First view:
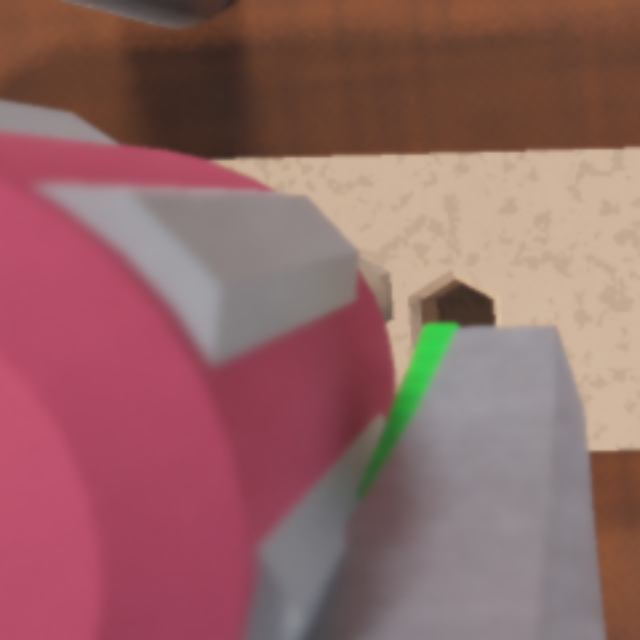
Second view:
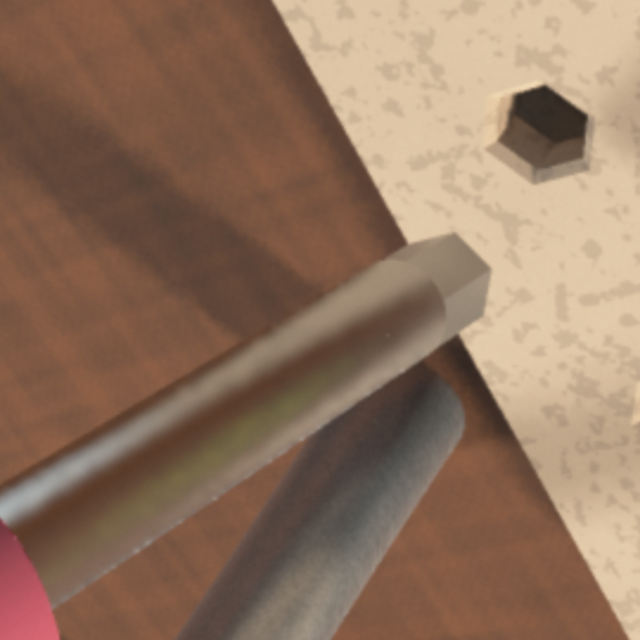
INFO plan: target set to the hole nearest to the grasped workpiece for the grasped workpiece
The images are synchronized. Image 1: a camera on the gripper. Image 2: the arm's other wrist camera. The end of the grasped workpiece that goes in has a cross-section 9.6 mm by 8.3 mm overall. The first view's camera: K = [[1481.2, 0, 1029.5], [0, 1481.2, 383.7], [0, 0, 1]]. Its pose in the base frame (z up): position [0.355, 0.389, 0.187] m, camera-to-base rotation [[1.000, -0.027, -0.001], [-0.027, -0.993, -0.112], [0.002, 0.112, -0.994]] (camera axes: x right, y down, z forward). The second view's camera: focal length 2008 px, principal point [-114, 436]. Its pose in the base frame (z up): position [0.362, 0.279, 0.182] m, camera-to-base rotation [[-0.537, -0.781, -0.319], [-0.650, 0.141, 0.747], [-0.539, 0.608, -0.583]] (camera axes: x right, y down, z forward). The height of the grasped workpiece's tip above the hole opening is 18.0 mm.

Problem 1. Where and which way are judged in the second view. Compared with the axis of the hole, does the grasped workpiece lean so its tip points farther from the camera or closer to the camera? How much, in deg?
farther, 11°
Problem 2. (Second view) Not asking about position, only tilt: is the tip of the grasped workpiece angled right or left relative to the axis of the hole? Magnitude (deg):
right, 13°
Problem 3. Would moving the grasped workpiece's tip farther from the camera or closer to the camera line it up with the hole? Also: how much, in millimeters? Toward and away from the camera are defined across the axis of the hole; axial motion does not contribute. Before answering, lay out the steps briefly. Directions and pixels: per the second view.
The second view: tip at [449, 277], hole at [538, 133]
The first view: tip at [349, 296], hole at [455, 321]
Let g be the gap along the axis, d the offset away from the second view's camera, and s the offset to the right in the second view
s ≈ 0.6 mm
In the second view it looks 15.1 mm out along the axis: 0.6 g + 0.8 d = 15.1
In the first view it looks -4.5 mm across the axis (down is positive): -0.89 d + 0.46 s = -4.5
Solving: g = 18.0 mm, d = 5.4 mm
Final answer: closer, 5.4 mm
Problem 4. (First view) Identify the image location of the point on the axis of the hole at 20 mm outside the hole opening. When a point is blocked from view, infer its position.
[379, 335]
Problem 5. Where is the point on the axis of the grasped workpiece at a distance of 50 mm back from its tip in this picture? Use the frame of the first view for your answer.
[247, 340]
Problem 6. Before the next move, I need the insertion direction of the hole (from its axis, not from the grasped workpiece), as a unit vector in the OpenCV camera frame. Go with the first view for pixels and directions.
[0.00, -0.11, 0.99]
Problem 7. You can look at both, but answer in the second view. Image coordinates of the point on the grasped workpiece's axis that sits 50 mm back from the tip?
[142, 472]
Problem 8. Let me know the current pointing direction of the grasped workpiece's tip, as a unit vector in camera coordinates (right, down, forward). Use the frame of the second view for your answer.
[0.66, -0.35, 0.67]
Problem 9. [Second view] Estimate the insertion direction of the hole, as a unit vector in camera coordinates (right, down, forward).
[0.54, -0.61, 0.58]
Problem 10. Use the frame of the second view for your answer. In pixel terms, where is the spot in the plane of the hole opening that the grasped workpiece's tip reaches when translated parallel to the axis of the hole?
[518, 174]
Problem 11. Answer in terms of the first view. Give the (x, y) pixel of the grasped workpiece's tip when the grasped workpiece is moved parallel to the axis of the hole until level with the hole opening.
[420, 288]
